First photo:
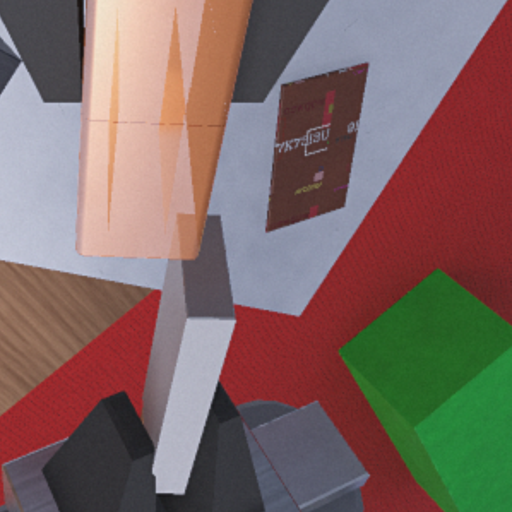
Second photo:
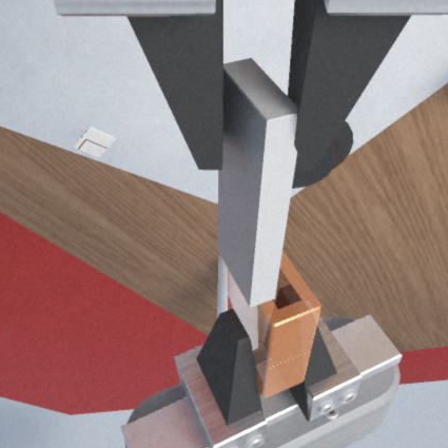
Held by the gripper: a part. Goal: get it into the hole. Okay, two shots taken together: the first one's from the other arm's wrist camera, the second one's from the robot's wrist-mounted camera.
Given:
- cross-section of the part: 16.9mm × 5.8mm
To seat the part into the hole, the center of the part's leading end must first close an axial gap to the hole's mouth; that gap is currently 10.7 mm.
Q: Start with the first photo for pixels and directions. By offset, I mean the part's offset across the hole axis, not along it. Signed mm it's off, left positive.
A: -10 mm

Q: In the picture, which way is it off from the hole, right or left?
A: right

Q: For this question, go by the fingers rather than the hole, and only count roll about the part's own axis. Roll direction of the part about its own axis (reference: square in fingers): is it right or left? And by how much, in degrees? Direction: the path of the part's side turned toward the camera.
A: 25 deg left

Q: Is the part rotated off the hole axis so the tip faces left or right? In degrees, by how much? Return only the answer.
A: 0 deg

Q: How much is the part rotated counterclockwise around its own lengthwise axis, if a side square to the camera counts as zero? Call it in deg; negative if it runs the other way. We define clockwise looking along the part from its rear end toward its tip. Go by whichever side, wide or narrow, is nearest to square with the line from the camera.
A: -16

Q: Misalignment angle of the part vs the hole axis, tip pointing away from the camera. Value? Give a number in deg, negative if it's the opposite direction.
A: 1

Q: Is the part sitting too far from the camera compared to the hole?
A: No
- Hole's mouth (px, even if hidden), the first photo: (134, 179)
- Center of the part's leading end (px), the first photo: (204, 262)
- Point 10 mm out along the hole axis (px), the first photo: (128, 234)
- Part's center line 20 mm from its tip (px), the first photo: (183, 352)
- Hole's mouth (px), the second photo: (272, 277)
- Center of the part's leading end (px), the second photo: (244, 273)
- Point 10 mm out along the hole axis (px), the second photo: (275, 251)
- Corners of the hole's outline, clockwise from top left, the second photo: (245, 256), (267, 249), (302, 300), (278, 309)
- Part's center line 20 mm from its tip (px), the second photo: (249, 209)
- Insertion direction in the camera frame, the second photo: [0.02, 0.69, 0.72]
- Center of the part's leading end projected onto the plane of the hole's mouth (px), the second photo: (243, 302)
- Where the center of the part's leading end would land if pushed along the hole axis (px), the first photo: (217, 204)

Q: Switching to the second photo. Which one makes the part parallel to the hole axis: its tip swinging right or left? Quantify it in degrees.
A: 1 deg right
